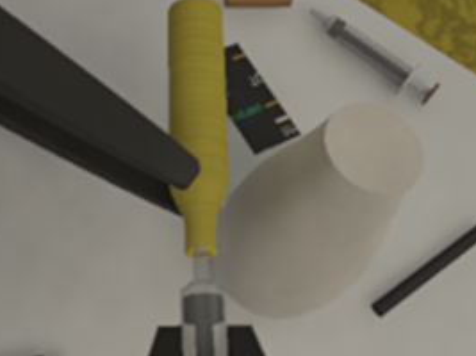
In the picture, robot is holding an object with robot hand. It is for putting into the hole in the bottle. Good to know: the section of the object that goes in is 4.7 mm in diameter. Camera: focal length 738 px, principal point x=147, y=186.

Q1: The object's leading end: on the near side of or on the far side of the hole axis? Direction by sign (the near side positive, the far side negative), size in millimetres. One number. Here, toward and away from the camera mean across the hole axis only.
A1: 70.6

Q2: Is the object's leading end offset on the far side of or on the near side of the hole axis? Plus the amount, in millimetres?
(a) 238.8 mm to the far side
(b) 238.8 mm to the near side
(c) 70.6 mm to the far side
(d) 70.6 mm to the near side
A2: d
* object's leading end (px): x=200, y=246
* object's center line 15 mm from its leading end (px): x=202, y=299
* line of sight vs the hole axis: 72°
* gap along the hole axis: 20.2 mm
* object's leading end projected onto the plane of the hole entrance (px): x=198, y=178
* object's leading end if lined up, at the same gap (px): x=201, y=308
